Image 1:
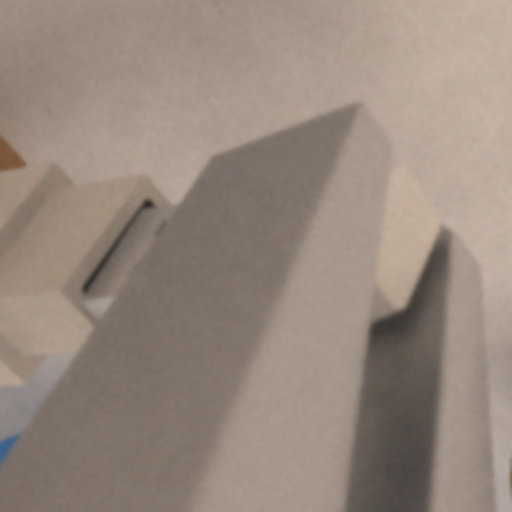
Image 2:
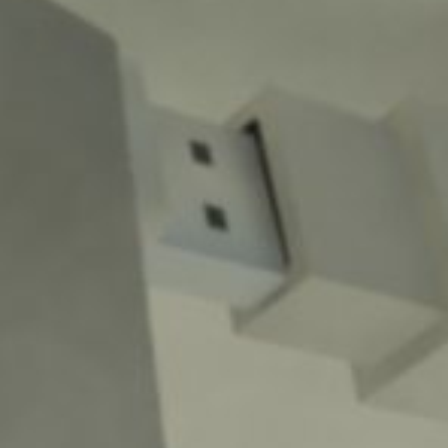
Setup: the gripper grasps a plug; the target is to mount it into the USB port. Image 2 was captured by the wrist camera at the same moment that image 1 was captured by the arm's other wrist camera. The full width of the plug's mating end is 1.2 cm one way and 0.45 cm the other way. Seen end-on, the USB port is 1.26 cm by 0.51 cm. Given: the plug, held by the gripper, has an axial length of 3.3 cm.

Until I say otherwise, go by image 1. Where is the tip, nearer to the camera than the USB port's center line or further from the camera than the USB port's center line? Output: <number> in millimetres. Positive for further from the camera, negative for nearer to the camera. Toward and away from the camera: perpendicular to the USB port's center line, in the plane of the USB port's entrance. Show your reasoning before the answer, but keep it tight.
Image 1: tip at [125, 268], USB port at [131, 259]
Image 2: tip at [252, 221], USB port at [250, 206]
Let g be the gap along the axis, d the offset away from image 1's camera, and s the offset downward in image 1
s ≈ 0.8 mm
In image 1 it looks -0.6 mm out along the axis: 0.67 g + 0.74 d = -0.6
In image 2 it looks 1.0 mm across the axis (down is positive): -1.0 d = 1.0
Solving: g = 0.2 mm, d = -1.0 mm
Answer: -1.0
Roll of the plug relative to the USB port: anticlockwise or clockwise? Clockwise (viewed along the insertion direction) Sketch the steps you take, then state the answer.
Across its tip, its midline runs from [110, 253] to [140, 283]
Matched to the USB port, that would run from [111, 252] to [139, 284]
So it's rolled about 2° anticlockwise
Answer: anticlockwise
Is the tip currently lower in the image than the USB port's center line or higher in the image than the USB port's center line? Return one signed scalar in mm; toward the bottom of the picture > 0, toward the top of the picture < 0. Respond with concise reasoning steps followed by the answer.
Tip at [125, 268], USB port at [131, 259]
Gap along the axis ≈ 0.2 mm
Pushed straight in, it lands at [124, 268]
Its miss has a component of 8.7 px toward the bottom of the picture
Scale that way ≈ 10.29 px/mm
Offset = 8.7 / 10.29 = 0.8 mm
Answer: 0.8
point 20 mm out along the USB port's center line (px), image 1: [288, 239]
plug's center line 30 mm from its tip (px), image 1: [372, 238]
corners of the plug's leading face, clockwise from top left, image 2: [216, 169], [255, 134], [291, 278], [249, 312]
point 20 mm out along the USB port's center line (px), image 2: [9, 136]
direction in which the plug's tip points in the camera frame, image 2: [0.75, 0.26, 0.60]
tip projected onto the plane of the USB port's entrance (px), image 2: [254, 222]
